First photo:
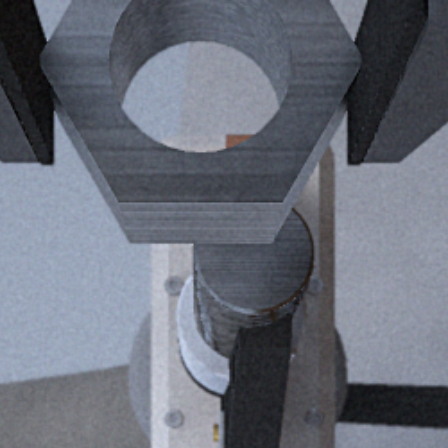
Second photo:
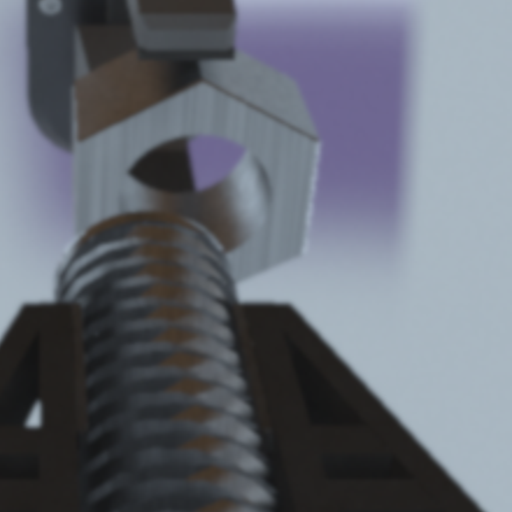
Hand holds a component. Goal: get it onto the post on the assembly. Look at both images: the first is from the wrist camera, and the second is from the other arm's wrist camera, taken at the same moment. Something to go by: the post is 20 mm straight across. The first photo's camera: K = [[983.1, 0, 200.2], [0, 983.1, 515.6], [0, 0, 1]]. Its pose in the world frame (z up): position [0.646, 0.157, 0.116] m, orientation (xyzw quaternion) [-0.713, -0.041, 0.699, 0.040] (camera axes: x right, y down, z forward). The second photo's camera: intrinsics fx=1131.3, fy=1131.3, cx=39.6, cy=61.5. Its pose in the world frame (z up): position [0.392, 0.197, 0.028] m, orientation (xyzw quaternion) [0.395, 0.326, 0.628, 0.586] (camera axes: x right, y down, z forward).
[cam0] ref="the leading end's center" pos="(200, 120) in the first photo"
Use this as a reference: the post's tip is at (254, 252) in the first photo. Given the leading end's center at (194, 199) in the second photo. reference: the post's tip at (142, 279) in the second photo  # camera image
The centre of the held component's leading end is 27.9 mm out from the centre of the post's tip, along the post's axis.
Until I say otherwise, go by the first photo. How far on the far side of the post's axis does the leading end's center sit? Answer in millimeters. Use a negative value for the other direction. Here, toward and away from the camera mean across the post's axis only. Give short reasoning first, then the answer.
The first photo: leading end at (200, 120), post at (254, 252)
The second photo: leading end at (194, 199), post at (142, 279)
Let g be the gap along the axis, d the offset away from the first photo's camera, and s the offset to the right in the first photo
s ≈ -9.4 mm
In the first photo it looks 14.9 mm out along the axis: 0.26 g + 0.96 d + 0.11 s = 14.9
In the second photo it looks 9.7 mm out along the axis: 0.62 g - 0.04 d + 0.78 s = 9.7
Solving: g = 28.1 mm, d = 9.0 mm
Final answer: 9.0

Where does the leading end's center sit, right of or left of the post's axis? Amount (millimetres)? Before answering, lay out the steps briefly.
Leading end at (200, 120), post at (254, 252)
Gap along the axis ≈ 27.9 mm
Pushed straight on, it lands at (200, 191)
Its miss has a component of 59.2 px left
Scale that way ≈ 6.3 px/mm
Offset = 59.2 / 6.3 = 9.4 mm
Final answer: 9.4 mm left

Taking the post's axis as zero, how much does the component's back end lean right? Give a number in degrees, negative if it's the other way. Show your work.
Leading end at (200, 120)
10 mm back along its center line: (200, 87)
If it were straight, that would be at (200, 87)
The difference has a component of 0.0 px left
At about 8.33 px/mm, that's 0.0 / 8.33 = 0.0 mm
Its back end leans asin(0.0 / 10) = 0° that way
Final answer: 0

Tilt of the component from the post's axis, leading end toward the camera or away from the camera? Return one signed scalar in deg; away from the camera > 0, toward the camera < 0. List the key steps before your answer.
If it were straight, the component would be seen about 22° from end-on
It's seen about 22° from end-on
Its back end leans 22 - 22 = 0°
Final answer: 0
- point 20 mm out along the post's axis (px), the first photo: (262, 213)
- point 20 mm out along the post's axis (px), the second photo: (129, 179)
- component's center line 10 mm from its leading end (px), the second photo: (186, 160)
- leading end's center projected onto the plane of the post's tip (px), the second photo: (224, 339)

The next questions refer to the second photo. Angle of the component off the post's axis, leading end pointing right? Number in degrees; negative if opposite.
0
